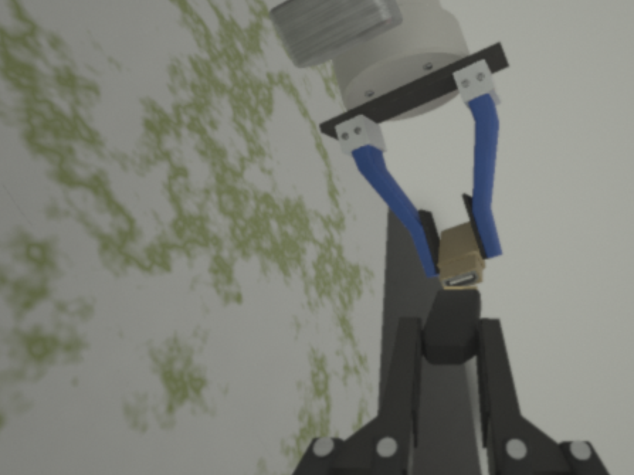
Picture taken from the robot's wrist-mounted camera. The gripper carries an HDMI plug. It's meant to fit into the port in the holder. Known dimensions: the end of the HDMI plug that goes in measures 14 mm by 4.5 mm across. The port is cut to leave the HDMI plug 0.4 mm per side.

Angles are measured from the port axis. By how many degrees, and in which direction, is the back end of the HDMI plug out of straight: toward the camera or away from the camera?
17.9°, toward the camera
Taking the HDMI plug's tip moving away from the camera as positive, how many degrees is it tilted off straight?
17.9°
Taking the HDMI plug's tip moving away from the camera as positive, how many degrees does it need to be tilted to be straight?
-17.9°
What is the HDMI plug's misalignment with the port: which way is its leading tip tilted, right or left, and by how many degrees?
Right, 5.5 degrees
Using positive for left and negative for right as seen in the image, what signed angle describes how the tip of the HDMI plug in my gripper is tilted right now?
-5.5°
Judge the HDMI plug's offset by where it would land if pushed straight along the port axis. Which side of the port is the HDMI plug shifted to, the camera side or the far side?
The camera side, 8.9 mm.
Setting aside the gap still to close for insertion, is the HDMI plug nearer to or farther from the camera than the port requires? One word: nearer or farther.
nearer
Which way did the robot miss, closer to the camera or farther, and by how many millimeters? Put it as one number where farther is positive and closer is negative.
-8.9 mm
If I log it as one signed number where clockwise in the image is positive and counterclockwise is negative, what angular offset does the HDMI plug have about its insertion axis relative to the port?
17.6°
